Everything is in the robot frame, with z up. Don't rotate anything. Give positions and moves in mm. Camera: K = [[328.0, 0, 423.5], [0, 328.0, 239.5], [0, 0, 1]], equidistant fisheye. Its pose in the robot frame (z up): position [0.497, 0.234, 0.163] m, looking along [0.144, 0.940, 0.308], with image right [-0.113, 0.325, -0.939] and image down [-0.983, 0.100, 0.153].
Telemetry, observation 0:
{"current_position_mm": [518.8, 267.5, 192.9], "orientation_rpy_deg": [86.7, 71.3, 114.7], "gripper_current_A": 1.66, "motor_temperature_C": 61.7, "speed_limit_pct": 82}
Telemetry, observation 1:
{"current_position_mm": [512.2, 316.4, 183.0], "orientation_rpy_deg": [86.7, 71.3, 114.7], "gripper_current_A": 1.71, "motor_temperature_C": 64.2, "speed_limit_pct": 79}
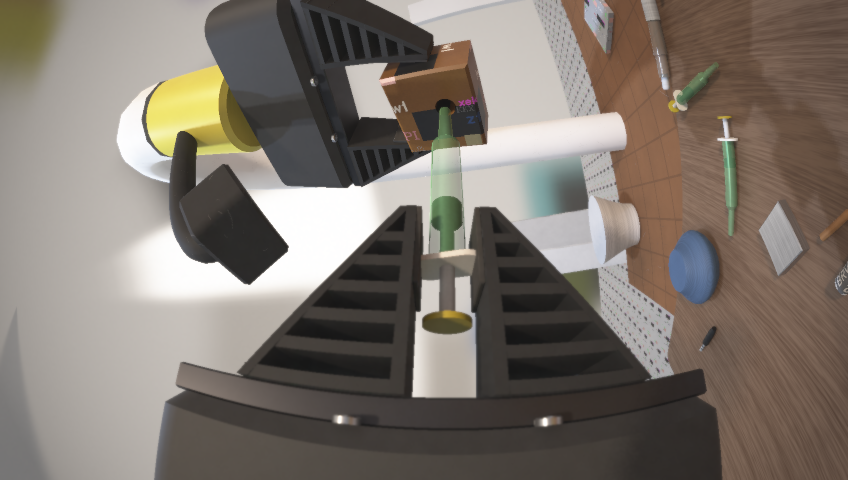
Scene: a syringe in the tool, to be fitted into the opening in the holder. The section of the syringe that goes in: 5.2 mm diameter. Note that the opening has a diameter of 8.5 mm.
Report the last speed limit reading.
79%
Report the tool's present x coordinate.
512.2 mm
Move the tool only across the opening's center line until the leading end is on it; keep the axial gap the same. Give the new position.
[511.4, 318.3, 184.1]
